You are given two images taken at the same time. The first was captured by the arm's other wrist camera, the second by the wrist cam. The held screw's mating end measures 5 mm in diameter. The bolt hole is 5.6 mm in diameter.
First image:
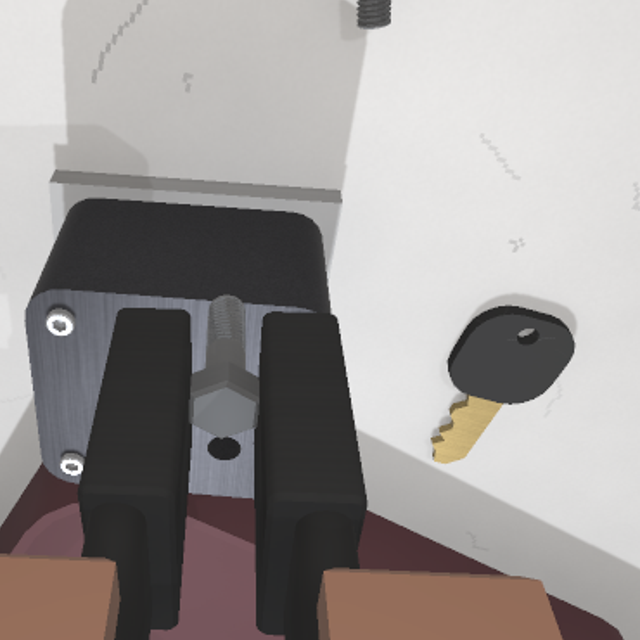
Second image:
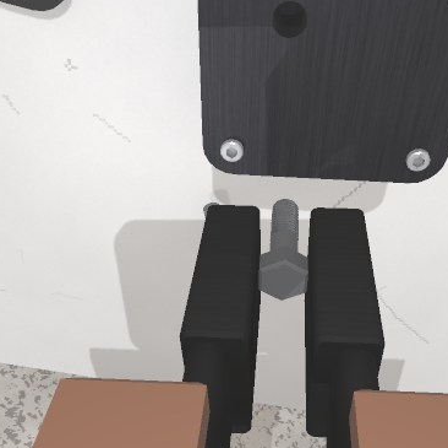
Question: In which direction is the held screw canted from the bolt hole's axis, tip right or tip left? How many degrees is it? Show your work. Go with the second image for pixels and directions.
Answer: Tip at (285, 209)
20 mm back along its center line: (283, 282)
If it were straight, that would be at (285, 284)
The difference has a component of 2.7 px left
At about 6.3 px/mm, that's 2.7 / 6.3 = 0.4 mm
Its back end leans asin(0.4 / 20) = 1° that way, so its tip points right
=> right, 1 degree
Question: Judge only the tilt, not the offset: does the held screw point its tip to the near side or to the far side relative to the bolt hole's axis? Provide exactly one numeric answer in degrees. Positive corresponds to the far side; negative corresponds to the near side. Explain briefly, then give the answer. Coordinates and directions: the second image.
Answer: Tip at (285, 209)
20 mm back along its center line: (283, 282)
If it were straight, that would be at (285, 284)
The difference has a component of 1.2 px to the near side
At about 4.51 px/mm, that's 1.2 / 4.51 = 0.3 mm
Its back end leans asin(0.3 / 20) = 1° that way, so its tip points to the far side
=> 1
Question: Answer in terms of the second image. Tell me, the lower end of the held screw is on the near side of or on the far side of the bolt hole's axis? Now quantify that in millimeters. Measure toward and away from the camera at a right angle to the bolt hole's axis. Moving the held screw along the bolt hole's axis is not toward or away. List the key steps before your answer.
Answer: The second image: tip at (285, 209), bolt hole at (289, 19)
The first image: tip at (227, 309), bolt hole at (224, 448)
Let g be the gap along the axis, d the offset away from the second image's camera, and s the offset to the right in the second image
s ≈ -1.2 mm
In the second image it looks 32.6 mm out along the axis: 0.3 g + 0.95 d + 0.02 s = 32.6
In the first image it looks -18.3 mm out along the axis: 0.71 g - 0.7 d + 0.04 s = -18.3
Solving: g = 6.2 mm, d = 32.4 mm
=> far side, 32.4 mm
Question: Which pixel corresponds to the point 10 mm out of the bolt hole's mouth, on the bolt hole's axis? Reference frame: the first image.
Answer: (221, 494)
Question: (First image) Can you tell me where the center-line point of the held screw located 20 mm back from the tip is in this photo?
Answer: (223, 413)
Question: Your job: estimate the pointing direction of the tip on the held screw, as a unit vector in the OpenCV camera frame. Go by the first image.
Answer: [0.06, -0.64, 0.77]
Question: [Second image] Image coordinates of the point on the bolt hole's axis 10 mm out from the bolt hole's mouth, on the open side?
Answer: (290, 42)
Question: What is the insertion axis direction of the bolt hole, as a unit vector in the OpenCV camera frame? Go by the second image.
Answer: [0.03, -0.65, 0.76]
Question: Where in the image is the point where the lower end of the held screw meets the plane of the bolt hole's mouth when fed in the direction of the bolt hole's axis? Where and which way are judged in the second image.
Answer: (285, 190)
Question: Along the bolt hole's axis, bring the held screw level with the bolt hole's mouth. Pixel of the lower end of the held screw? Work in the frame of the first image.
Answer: (228, 284)
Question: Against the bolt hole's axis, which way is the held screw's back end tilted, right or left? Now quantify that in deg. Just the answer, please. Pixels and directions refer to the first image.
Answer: right, 1 degree
